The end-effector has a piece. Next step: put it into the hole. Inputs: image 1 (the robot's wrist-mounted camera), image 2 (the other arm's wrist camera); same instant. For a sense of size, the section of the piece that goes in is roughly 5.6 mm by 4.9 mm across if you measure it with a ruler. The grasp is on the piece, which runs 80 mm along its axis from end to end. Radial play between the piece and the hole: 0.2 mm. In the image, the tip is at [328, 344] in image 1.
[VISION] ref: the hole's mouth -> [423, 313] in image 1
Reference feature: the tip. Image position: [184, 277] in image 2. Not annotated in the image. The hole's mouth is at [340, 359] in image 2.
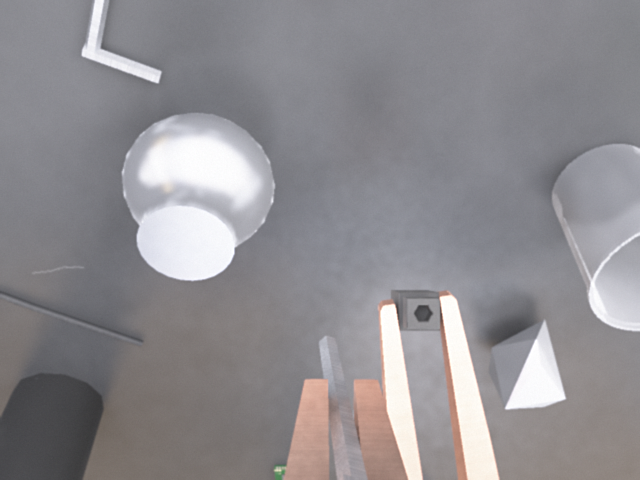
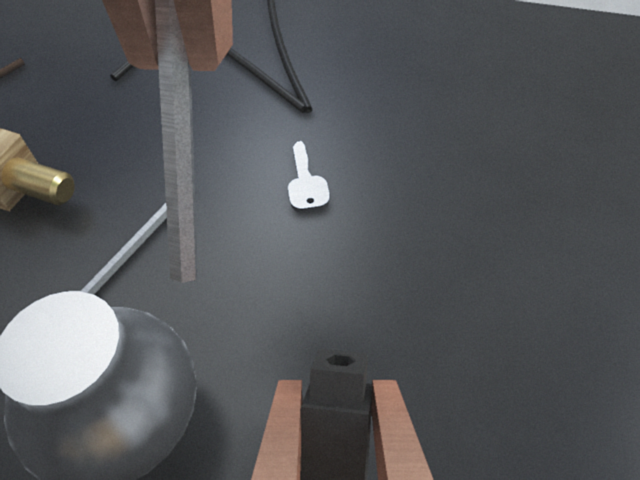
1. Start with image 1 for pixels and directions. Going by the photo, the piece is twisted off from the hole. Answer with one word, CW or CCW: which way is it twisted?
CW
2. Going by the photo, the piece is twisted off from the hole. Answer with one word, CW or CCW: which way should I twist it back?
CCW
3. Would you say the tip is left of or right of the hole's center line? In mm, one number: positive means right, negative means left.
-30.9
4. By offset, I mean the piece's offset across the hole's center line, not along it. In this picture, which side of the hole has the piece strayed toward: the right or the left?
It has strayed toward the left.
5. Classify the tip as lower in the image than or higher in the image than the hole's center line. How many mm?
lower, 7.7 mm
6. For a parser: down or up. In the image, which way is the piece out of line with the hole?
down
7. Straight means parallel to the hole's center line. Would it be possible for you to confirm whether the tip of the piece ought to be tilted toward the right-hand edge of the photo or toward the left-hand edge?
It ought to be tilted toward the right-hand edge.
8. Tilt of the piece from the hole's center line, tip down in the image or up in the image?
up
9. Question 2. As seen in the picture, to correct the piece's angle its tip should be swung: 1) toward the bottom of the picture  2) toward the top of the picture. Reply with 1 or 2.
1
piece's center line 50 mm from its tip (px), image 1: [341, 421]
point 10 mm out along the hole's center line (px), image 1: [428, 315]
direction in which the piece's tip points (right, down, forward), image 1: [-0.04, -0.14, 0.99]
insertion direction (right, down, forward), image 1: [0.01, 0.05, 1.00]
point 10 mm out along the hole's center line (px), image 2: [342, 314]
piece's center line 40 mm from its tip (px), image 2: [175, 68]
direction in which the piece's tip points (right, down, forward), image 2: [-0.06, 0.91, 0.40]
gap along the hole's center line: 17.5 mm
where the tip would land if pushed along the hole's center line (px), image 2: [185, 359]
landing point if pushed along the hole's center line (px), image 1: [327, 337]
